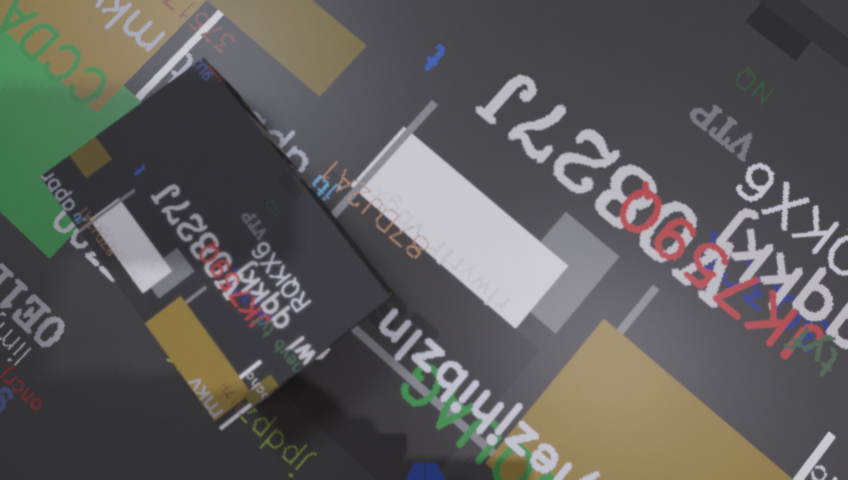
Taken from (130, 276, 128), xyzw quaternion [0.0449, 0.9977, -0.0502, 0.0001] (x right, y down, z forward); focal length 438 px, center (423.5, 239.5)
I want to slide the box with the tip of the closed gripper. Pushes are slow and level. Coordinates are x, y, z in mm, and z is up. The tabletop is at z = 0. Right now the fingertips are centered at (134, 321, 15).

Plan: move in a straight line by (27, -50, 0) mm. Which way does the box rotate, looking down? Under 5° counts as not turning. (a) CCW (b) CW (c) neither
a

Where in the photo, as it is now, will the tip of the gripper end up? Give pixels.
(302, 275)

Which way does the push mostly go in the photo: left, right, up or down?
up

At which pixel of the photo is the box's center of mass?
(230, 239)
